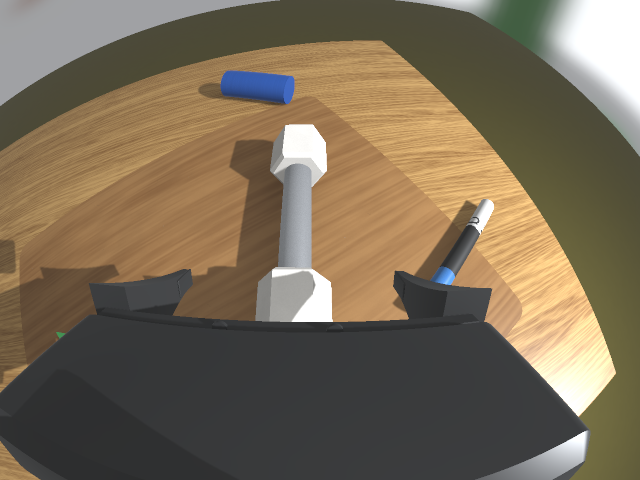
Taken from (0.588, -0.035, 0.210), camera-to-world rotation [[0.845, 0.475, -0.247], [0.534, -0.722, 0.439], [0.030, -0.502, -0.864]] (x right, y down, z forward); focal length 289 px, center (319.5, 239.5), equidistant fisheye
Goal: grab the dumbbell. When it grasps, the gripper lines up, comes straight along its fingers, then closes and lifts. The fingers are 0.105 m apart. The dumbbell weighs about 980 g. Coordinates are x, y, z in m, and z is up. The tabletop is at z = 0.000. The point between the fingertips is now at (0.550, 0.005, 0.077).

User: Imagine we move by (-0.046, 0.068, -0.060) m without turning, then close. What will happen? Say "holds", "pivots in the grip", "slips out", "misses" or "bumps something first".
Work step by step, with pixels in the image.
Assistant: Open fingertips: (234, 213) and (360, 214)
Their height above the table: 0.017 m
Way in: clear.
The fingers overlap it by 0.028 m from their tips.
Width at the pads: 0.023 m
Once gripped, the pads press on it head-on.
Weight: about 980 g
Center of mass: (296, 219)
The pads can hold that.
Answer: holds

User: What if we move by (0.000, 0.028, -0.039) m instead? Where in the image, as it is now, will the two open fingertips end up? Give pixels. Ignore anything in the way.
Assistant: (240, 267) and (396, 268)

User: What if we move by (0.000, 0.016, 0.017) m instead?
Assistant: (201, 238) and (415, 239)

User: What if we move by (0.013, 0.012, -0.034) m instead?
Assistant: (237, 295) and (405, 294)

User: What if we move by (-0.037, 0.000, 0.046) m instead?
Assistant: (112, 194) and (339, 187)
